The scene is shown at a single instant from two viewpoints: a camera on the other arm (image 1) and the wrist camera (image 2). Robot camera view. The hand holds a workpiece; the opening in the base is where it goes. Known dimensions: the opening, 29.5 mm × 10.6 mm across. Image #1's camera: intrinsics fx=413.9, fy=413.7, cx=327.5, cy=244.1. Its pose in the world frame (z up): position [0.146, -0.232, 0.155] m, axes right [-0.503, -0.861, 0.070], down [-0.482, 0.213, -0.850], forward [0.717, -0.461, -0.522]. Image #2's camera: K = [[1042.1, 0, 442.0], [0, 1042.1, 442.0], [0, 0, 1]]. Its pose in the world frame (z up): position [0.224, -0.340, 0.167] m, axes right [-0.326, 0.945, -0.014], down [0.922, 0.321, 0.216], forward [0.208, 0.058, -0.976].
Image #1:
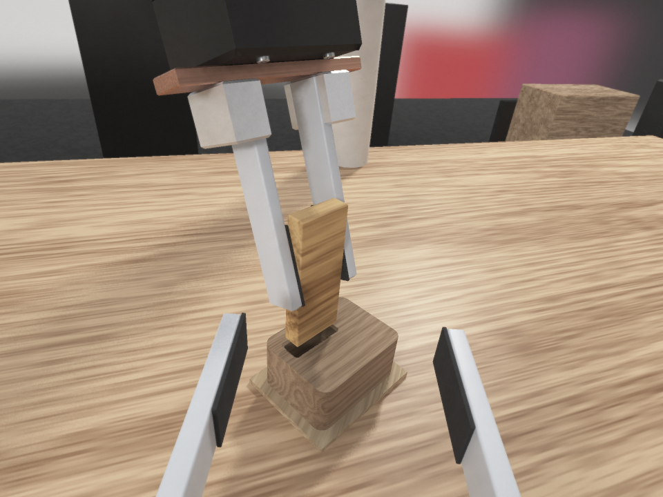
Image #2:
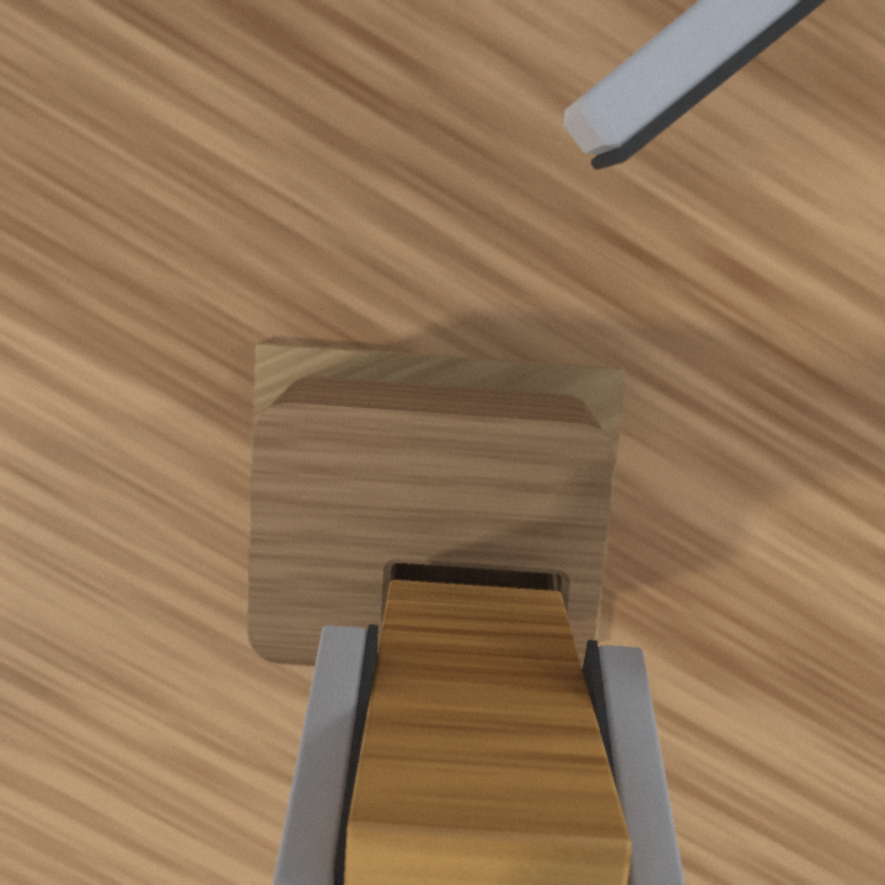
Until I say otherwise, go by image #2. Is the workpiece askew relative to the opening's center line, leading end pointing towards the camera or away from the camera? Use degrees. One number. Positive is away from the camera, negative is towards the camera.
0
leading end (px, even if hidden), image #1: (311, 329)
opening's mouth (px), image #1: (310, 337)
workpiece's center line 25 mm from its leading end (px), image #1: (313, 292)
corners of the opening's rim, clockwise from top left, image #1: (283, 345), (323, 319), (337, 329), (296, 356)
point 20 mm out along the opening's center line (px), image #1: (312, 308)
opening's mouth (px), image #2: (474, 599)
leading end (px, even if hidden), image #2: (473, 611)
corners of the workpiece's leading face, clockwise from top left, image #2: (393, 582), (556, 593), (552, 640), (391, 629)
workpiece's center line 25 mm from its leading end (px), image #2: (476, 676)
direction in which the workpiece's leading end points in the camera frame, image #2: [0.01, -0.22, 0.98]
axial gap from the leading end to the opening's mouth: 5 mm
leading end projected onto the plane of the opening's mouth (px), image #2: (473, 600)
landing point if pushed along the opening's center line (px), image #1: (311, 336)
